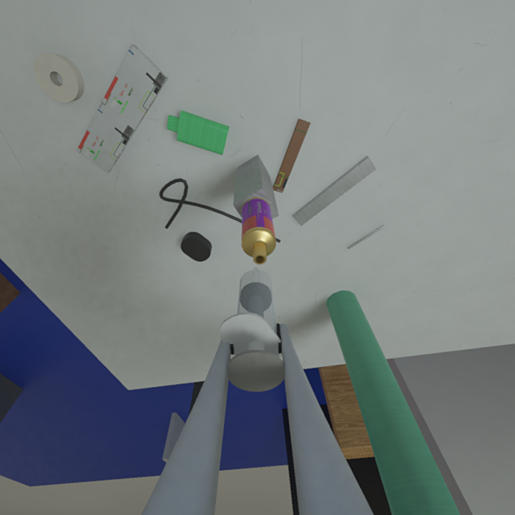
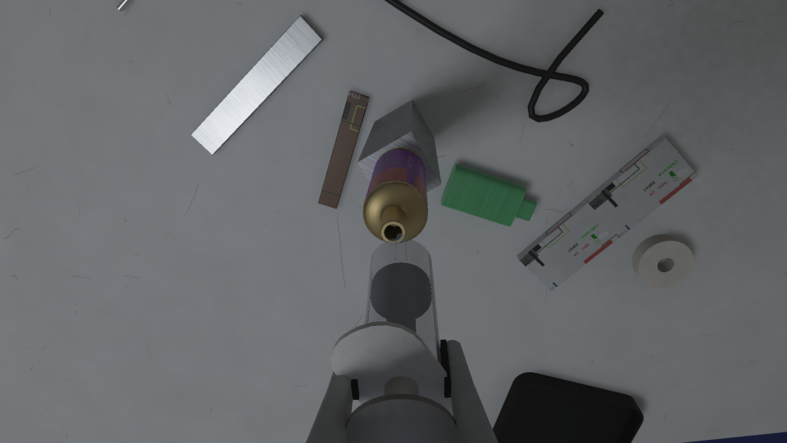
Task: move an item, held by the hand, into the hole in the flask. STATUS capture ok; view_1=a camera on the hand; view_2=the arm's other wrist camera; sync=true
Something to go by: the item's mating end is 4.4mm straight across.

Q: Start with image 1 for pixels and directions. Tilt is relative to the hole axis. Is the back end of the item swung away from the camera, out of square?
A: No
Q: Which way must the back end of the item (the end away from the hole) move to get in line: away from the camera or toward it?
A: Away from the camera
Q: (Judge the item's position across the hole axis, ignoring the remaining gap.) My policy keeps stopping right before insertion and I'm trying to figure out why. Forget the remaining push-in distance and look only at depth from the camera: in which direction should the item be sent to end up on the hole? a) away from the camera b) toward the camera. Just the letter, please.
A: b
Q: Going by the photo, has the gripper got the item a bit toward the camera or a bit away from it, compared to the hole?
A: A bit away from the camera, 2.0 mm.
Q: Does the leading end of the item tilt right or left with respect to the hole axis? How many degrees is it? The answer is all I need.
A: right, 1 deg
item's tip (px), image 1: (255, 269)
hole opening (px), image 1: (259, 259)
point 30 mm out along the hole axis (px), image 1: (261, 285)
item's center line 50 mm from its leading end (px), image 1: (255, 312)
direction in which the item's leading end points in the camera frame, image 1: [0.01, -0.49, 0.87]
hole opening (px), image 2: (393, 232)
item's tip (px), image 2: (400, 236)
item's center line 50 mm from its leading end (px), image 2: (401, 321)
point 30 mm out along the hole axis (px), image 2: (389, 265)
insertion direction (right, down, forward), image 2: [0.04, -0.37, 0.93]
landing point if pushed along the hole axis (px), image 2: (401, 228)
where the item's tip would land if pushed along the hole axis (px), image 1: (255, 261)
